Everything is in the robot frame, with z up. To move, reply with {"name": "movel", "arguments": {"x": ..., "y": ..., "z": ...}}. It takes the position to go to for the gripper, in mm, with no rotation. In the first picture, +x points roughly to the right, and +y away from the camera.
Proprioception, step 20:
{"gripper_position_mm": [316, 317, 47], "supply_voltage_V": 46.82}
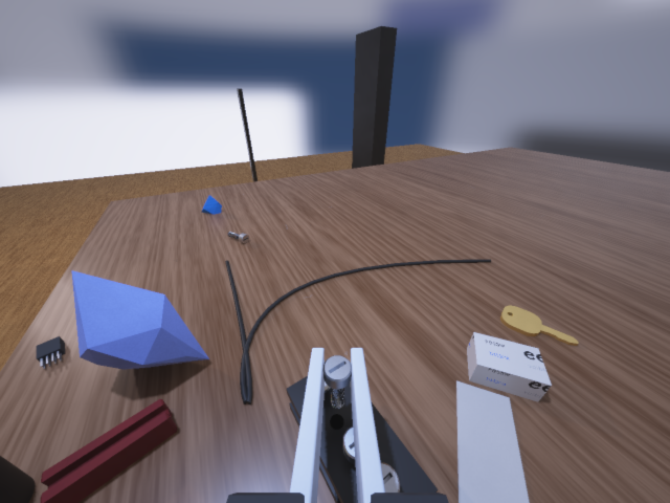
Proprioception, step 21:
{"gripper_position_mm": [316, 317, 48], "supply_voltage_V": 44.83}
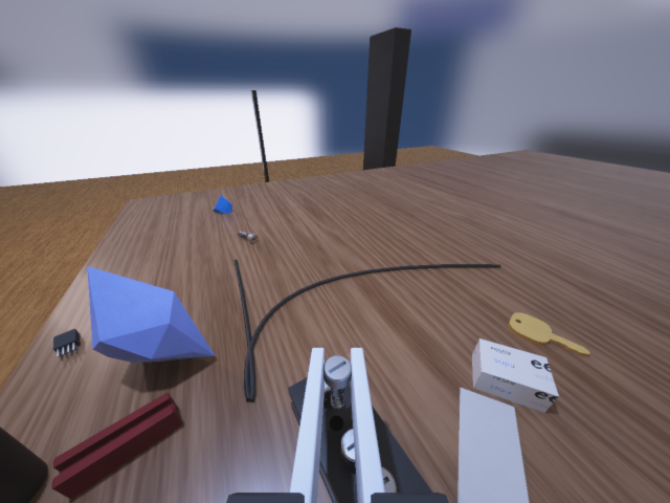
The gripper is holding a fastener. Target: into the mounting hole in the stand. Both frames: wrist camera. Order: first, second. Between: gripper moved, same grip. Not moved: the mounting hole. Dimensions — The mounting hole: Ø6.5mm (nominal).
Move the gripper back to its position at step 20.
{"name": "movel", "arguments": {"x": 316, "y": 317, "z": 47}}
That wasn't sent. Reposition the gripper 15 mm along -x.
{"name": "movel", "arguments": {"x": 301, "y": 317, "z": 48}}
